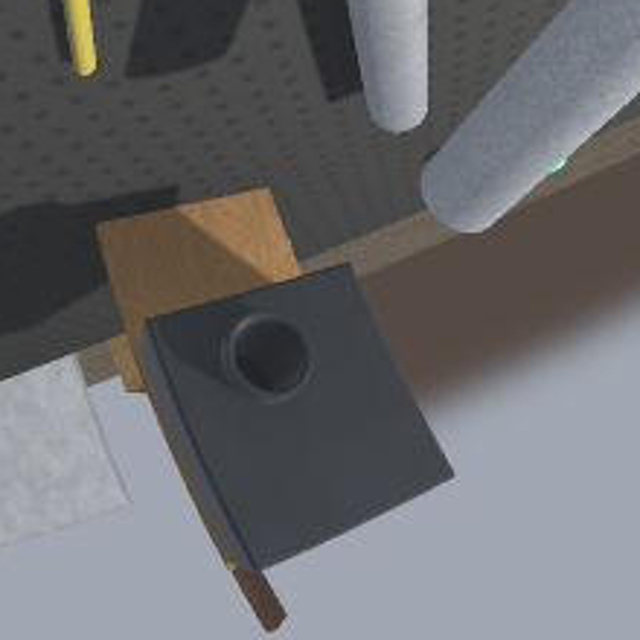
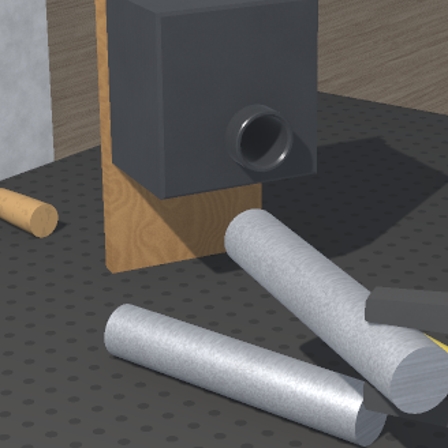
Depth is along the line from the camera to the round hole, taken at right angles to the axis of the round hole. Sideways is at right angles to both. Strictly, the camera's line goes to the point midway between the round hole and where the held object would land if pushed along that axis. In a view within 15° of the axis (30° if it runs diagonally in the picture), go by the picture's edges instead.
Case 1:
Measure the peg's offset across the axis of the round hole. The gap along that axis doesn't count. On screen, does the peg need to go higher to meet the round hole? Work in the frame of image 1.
No

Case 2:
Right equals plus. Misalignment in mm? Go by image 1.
22.4 mm

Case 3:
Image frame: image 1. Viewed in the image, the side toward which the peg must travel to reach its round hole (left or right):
Left

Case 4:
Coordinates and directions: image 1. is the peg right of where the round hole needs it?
yes

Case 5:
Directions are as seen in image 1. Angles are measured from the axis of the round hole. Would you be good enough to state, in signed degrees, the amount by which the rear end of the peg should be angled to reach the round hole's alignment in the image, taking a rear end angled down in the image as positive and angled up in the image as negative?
+2°

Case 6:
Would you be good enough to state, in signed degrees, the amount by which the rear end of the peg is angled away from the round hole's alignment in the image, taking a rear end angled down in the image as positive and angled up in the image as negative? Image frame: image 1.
-2°
